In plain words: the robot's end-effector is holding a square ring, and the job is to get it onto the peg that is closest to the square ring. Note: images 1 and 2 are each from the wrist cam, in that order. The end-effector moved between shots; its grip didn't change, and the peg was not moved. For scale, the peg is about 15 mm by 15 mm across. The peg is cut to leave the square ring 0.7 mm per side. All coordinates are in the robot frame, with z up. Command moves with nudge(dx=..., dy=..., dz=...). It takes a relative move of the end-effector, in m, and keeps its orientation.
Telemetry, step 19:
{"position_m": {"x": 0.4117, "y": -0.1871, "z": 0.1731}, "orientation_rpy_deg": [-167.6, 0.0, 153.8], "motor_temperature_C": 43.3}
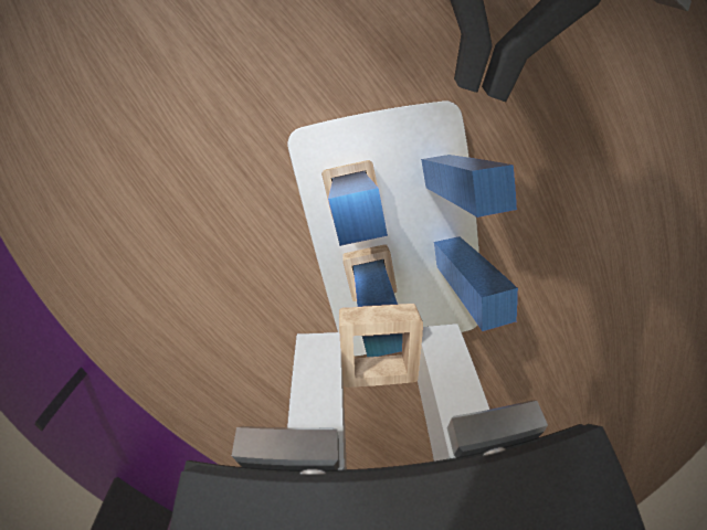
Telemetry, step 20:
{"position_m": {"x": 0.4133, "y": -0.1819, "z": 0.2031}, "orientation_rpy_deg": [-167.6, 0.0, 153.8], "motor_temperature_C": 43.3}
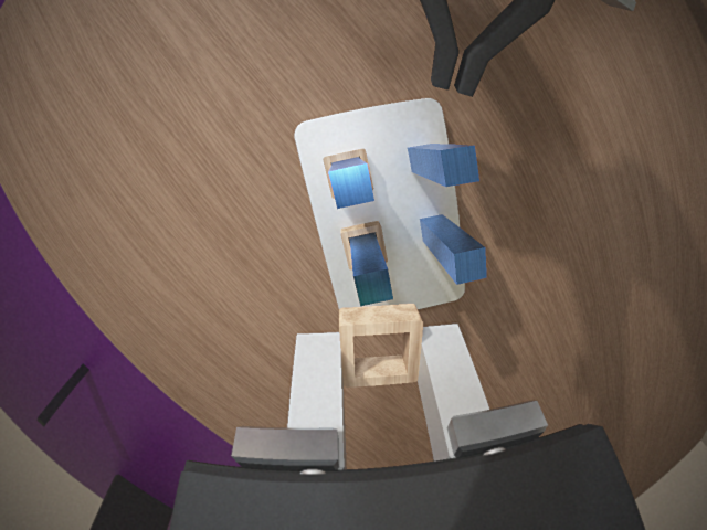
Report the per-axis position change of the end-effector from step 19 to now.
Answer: {"x": 0.0016, "y": 0.0052, "z": 0.0300}
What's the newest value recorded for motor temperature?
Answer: 43.3 C
